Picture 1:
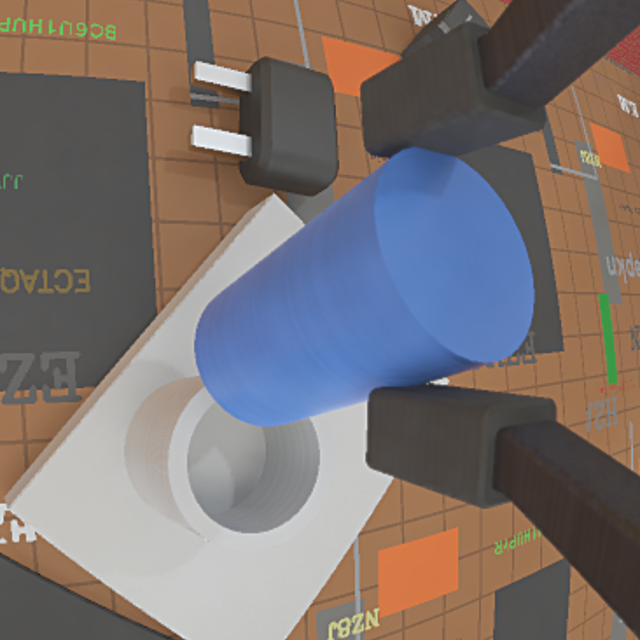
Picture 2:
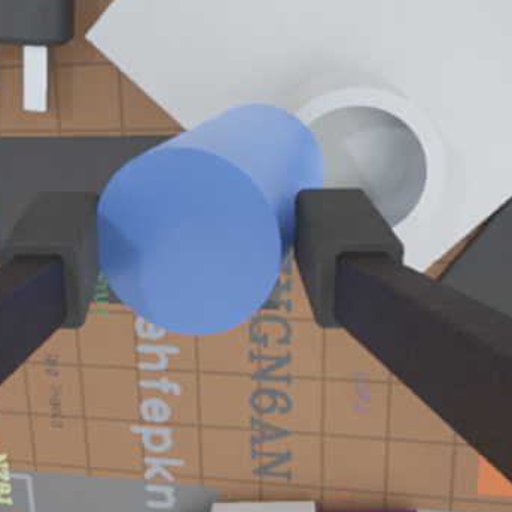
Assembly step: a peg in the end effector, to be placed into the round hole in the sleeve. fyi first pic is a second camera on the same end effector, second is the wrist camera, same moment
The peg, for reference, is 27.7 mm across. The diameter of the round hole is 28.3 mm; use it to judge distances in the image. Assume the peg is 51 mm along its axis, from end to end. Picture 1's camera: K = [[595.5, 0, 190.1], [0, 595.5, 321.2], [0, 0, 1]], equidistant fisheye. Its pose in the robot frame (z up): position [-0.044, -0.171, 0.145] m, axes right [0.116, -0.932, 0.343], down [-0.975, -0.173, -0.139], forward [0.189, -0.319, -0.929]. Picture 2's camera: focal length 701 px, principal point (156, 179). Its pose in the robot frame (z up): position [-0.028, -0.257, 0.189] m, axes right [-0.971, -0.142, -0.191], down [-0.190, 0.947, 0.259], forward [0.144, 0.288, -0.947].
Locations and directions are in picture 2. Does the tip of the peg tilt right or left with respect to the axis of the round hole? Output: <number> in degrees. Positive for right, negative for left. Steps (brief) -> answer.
Tip at (256, 169)
50 mm back along its center line: (185, 240)
If it were straight, that would be at (236, 257)
The difference has a component of 51.8 px left
At about 7.01 px/mm, that's 51.8 / 7.01 = 7.4 mm
Its tail end leans asin(7.4 / 50) = 9° that way, so its tip points right
Answer: 9

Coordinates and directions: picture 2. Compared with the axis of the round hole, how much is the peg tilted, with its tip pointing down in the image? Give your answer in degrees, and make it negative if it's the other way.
2
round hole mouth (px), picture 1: (257, 460)
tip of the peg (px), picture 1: (262, 353)
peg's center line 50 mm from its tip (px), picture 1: (456, 252)
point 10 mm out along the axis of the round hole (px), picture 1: (282, 464)
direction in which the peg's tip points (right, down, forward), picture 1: [-0.37, 0.28, 0.89]
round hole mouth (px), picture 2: (355, 173)
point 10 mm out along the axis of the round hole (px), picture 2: (359, 186)
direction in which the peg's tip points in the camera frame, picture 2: [0.33, -0.22, 0.92]
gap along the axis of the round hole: 2.7 mm
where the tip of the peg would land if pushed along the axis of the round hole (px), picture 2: (257, 166)
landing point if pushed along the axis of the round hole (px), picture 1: (256, 354)
